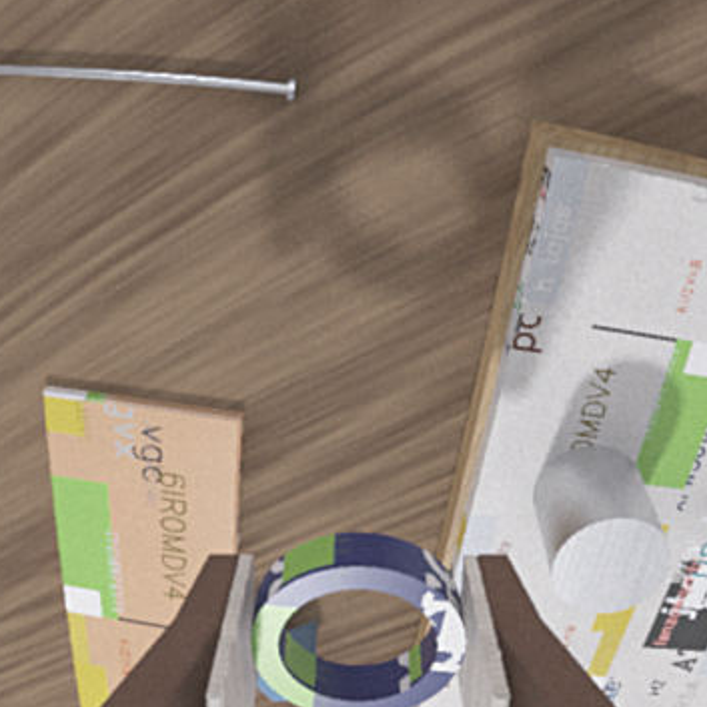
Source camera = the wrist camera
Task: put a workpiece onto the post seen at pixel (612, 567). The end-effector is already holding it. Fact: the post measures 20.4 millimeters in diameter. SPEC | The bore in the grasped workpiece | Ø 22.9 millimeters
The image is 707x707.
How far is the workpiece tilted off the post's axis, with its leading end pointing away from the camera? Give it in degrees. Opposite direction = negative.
0.0
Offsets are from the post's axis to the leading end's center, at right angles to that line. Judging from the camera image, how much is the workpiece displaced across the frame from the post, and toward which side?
40.3 mm toward the left
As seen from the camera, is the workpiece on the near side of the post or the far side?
near
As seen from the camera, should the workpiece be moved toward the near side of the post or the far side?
far
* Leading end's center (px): [358, 611]
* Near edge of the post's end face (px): [609, 519]
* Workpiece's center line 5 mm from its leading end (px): [358, 635]
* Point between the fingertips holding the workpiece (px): [358, 613]
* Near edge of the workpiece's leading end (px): [334, 532]
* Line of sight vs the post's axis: 42.8°
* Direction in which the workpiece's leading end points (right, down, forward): [0.00, -0.59, 0.81]
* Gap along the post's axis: 1.26 cm
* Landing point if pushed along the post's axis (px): [358, 557]
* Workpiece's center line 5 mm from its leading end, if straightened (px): [358, 635]
